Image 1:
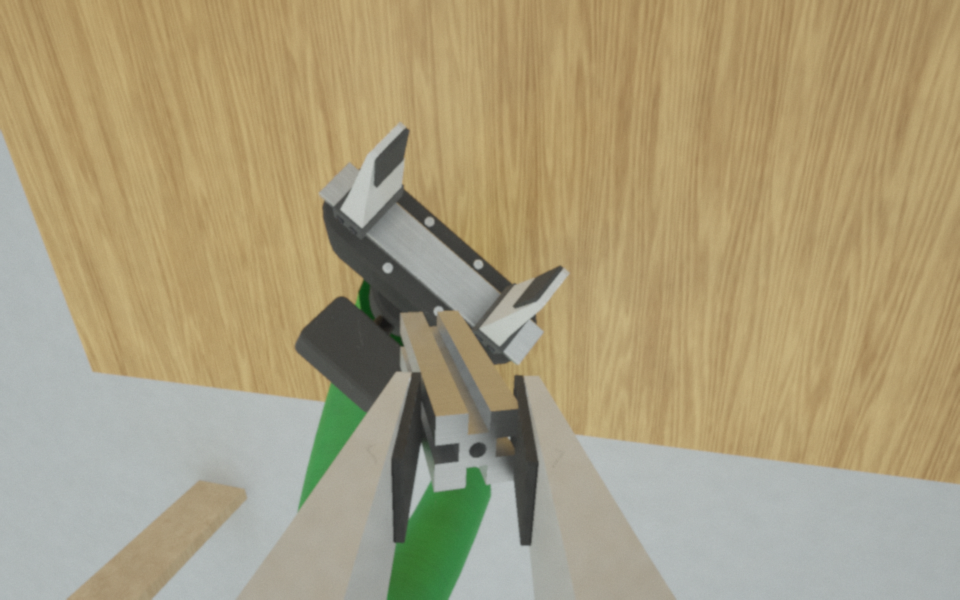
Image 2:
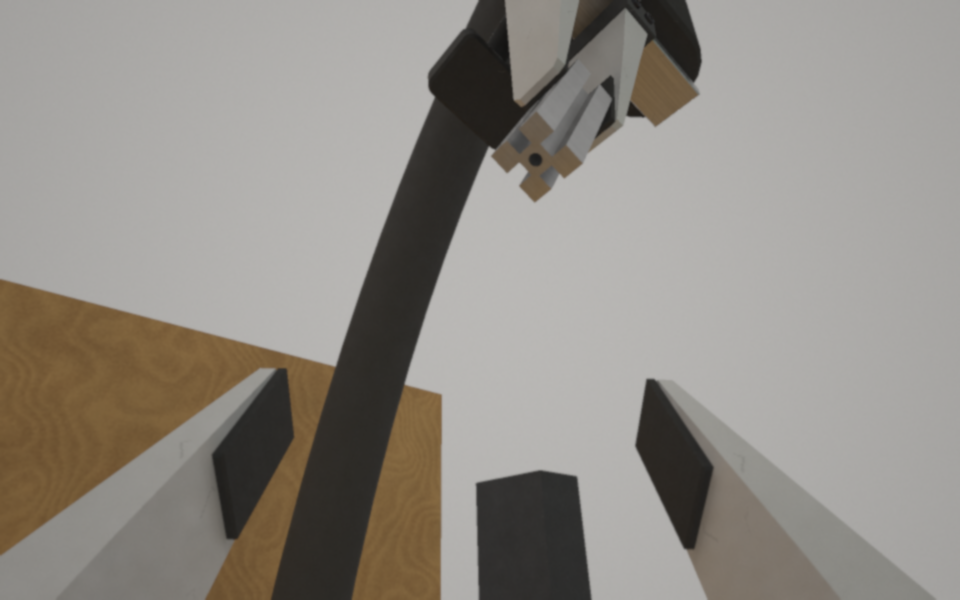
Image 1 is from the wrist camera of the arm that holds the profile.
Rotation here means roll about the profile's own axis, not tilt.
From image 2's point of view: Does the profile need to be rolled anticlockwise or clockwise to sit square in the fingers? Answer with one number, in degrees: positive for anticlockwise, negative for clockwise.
-0.8

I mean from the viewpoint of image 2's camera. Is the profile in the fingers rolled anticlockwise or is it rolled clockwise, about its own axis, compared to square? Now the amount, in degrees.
0.8 degrees anticlockwise

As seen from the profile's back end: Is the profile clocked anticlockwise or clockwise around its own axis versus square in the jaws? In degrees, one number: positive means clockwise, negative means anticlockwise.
+0.8

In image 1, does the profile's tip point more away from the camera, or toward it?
Away
